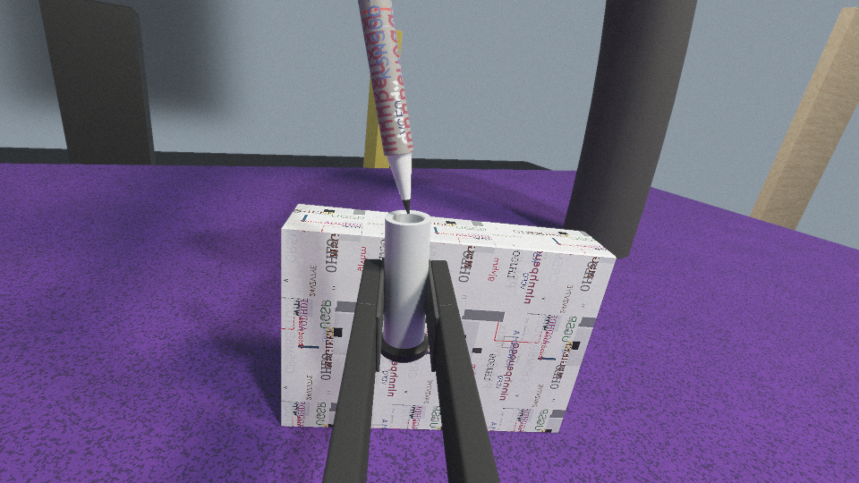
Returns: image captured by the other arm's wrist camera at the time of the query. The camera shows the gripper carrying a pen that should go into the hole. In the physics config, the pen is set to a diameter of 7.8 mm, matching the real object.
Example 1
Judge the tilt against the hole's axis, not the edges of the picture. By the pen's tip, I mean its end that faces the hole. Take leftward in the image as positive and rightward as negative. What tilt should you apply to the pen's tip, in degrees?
11°
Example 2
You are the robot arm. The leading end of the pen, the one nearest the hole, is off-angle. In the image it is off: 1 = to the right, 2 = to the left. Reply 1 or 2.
1
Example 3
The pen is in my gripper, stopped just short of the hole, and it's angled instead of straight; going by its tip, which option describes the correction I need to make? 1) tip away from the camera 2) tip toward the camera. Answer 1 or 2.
1
